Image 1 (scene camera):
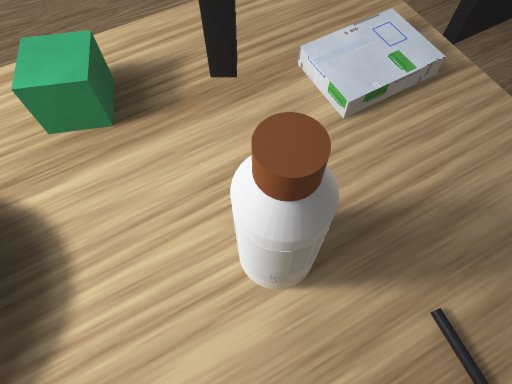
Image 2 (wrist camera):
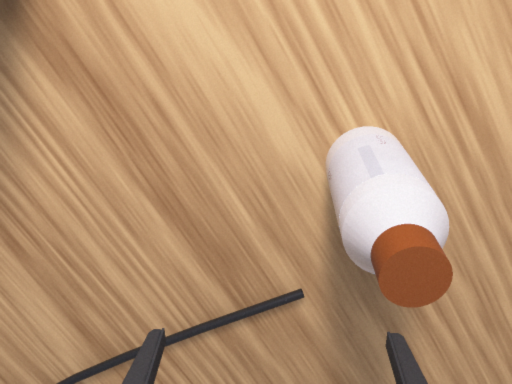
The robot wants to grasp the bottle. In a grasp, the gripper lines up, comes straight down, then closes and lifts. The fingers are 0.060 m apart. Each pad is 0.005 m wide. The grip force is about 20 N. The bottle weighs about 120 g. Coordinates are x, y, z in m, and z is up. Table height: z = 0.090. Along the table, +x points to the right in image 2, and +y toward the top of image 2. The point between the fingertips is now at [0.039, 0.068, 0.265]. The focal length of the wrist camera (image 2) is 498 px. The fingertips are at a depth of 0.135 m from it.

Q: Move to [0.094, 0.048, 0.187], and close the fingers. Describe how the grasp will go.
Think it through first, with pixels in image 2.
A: Open fingertips: [334, 252] and [476, 253]
Their height above the table: 0.097 m
Way in: clear.
The fingers overlap it by 0.023 m from their tips.
Width at the pads: 0.030 m
Once gripped, the pads press on it about 30° from head-on.
Weight: about 120 g
Center of mass: [381, 201], 0.003 m horizontally from the middle of where it's gripped
The pads can hold that.
Answer: It's held firmly, and lifts cleanly.

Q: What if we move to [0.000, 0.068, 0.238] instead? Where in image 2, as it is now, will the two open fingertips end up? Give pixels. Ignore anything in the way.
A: [64, 275] and [248, 277]

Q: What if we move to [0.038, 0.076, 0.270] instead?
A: [158, 322] and [392, 325]

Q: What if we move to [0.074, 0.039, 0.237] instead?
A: [290, 347] and [465, 350]

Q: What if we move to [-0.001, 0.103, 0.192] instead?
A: [95, 129] and [252, 129]
